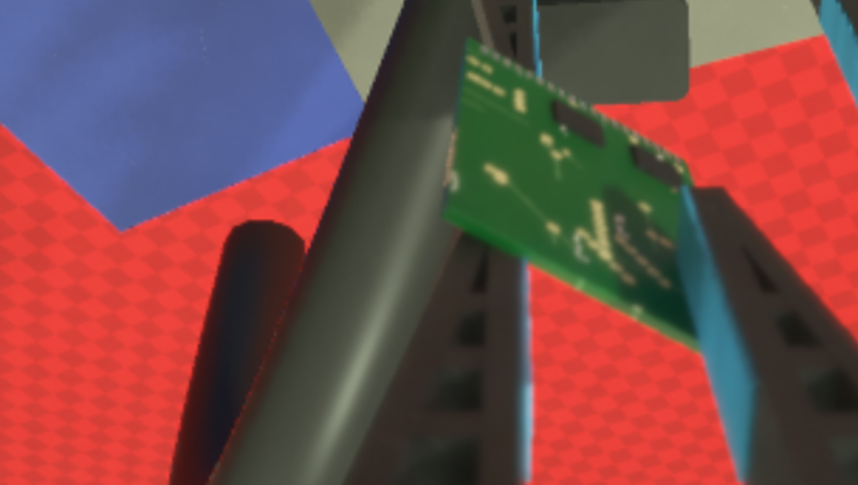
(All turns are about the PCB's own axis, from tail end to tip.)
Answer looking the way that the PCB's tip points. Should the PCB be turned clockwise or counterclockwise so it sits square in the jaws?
counterclockwise

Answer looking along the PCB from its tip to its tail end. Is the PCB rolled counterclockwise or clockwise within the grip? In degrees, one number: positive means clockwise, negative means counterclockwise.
-31

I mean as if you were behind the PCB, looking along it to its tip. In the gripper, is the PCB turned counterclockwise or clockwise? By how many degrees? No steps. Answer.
clockwise, 31°
